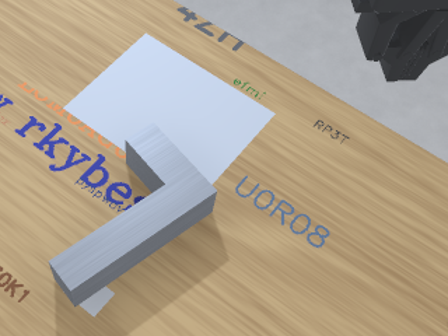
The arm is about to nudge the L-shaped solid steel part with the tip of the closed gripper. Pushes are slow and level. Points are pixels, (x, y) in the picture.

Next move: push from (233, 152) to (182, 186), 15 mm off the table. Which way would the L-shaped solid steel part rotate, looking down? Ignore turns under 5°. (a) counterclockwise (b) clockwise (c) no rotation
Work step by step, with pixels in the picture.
In the picture, it goes mostly left.
The center of mass is at (142, 214).
The push's line passes through the center of mass.
Pushing left, through the center of mass, slides it with almost no turn.
Answer: c
